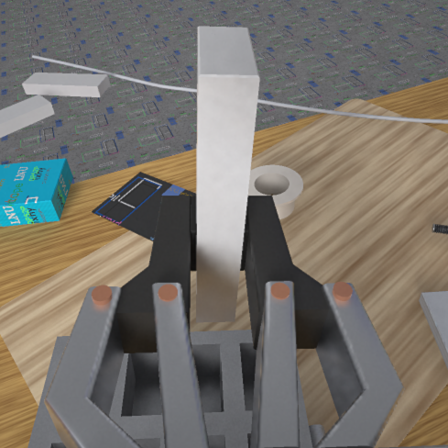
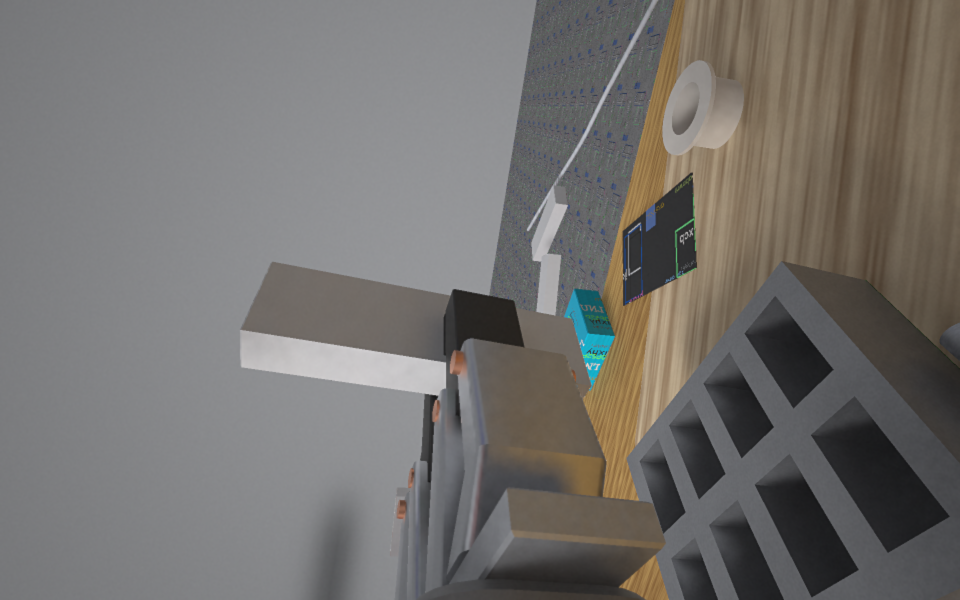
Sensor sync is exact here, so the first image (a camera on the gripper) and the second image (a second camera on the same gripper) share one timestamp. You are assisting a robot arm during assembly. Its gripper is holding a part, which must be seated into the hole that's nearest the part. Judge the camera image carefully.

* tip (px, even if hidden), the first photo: (214, 289)
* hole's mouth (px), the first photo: (203, 376)
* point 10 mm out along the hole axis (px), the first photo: (203, 364)
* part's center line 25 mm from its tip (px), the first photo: (216, 240)
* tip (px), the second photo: (573, 364)
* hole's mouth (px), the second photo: (735, 402)
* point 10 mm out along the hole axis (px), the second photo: (707, 398)
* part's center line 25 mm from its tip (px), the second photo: (492, 351)
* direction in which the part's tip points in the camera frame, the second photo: [0.96, 0.18, 0.22]
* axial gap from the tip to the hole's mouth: 57.6 mm
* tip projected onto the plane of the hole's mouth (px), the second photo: (741, 392)
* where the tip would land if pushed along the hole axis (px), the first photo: (213, 374)

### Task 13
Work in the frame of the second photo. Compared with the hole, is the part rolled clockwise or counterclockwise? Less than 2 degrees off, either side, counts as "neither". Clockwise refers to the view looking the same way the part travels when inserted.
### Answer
neither

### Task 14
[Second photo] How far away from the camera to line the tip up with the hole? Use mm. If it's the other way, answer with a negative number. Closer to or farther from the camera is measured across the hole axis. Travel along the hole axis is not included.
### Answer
2.3

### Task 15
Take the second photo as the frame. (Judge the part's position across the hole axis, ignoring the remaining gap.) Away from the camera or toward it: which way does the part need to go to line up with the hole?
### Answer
away

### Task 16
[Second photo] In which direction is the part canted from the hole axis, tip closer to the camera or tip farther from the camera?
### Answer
farther

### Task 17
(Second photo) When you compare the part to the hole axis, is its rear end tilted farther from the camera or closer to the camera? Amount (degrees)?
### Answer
2 degrees closer

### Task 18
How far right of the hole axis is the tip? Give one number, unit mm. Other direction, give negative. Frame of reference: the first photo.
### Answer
4.2

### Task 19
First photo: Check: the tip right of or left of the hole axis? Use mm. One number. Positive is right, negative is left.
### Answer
4.2
